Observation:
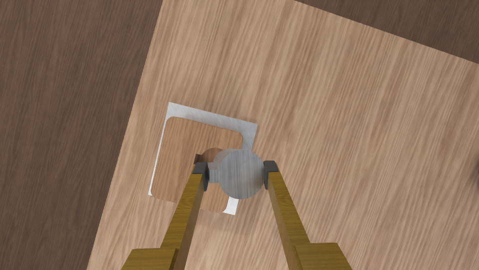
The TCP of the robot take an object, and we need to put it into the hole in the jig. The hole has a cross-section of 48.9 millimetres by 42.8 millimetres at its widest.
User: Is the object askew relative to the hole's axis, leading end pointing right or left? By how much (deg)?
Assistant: 12° left
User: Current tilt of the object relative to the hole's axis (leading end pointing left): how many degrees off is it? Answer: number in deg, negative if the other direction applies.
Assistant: 12
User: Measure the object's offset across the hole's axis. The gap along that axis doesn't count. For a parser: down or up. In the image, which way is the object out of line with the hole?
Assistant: up
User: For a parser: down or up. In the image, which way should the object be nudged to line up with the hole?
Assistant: down
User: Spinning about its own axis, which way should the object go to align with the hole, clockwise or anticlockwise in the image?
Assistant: It should go clockwise.
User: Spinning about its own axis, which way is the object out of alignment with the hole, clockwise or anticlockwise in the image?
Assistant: It's out anticlockwise.
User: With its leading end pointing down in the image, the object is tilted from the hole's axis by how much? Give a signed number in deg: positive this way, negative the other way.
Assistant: 6
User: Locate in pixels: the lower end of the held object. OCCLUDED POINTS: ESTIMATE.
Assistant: [230, 165]
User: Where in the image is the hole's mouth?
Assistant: [215, 163]
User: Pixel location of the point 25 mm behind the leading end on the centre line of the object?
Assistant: [234, 168]
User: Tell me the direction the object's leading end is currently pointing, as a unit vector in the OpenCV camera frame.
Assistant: [-0.22, 0.06, 0.97]
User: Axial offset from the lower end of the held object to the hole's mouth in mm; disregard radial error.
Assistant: Hard to tell when looking along the axis: about 25 to 49 mm. A look from the side would help.
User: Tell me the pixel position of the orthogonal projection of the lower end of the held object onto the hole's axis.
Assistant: [210, 171]
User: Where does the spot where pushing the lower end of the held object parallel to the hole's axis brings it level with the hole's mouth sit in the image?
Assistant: [231, 159]
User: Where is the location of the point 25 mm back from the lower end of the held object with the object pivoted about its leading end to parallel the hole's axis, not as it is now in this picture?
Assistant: [228, 171]
